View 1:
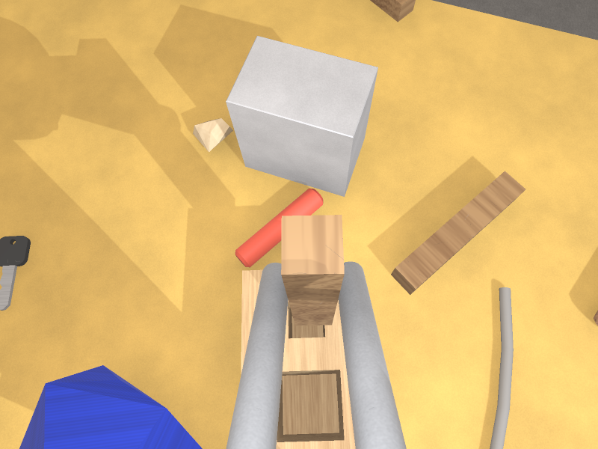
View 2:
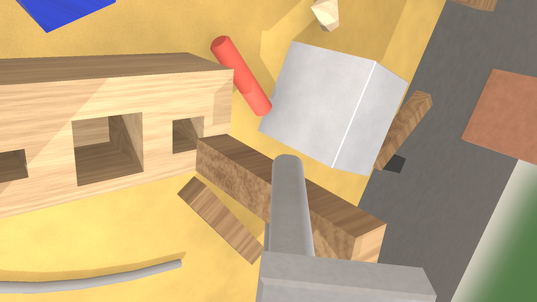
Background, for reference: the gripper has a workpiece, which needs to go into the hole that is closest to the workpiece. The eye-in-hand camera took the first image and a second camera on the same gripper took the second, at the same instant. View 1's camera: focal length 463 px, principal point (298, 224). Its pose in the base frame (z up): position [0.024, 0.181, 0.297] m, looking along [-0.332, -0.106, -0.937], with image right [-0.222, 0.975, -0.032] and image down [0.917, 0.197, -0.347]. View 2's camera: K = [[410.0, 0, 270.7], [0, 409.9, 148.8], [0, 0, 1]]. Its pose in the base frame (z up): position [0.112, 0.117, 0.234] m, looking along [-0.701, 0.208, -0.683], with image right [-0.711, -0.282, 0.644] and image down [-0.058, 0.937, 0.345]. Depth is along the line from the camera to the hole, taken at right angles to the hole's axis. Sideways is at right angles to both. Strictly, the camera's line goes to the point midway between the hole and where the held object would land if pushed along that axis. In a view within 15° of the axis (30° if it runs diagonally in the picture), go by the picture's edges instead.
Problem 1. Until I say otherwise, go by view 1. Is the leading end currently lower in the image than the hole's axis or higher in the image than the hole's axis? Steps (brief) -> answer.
Leading end at (313, 307), hole at (306, 319)
Gap along the axis ≈ 18.2 mm
Pushed straight in, it lands at (313, 313)
Its miss has a component of 6.0 px toward the top of the picture
Scale that way ≈ 1.91 px/mm
Offset = 6.0 / 1.91 = 3.1 mm
Final answer: higher
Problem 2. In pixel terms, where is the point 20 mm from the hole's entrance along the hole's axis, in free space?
(305, 312)
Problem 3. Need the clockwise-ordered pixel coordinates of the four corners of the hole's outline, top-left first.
(287, 301), (323, 300), (325, 337), (288, 338)
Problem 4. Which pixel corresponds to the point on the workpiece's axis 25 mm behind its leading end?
(313, 296)
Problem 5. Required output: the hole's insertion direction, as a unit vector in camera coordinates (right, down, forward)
[0.03, 0.35, 0.94]
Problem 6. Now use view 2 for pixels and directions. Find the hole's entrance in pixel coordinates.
(188, 134)
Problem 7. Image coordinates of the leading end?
(211, 151)
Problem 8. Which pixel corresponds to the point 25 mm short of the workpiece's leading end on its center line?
(239, 170)
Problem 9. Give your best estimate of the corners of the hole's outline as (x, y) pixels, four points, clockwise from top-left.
(172, 120), (204, 115), (203, 147), (172, 154)
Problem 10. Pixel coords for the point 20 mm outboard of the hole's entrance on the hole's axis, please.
(208, 147)
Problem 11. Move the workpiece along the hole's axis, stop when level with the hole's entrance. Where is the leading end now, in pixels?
(193, 140)
